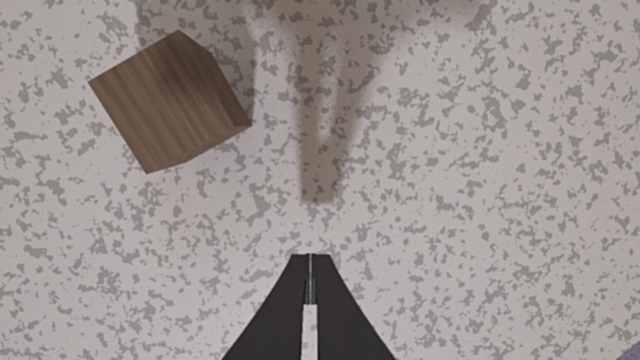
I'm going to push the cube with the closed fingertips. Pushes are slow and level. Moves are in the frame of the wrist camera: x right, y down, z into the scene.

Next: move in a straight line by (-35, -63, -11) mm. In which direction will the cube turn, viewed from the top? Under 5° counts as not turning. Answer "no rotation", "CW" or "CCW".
CCW
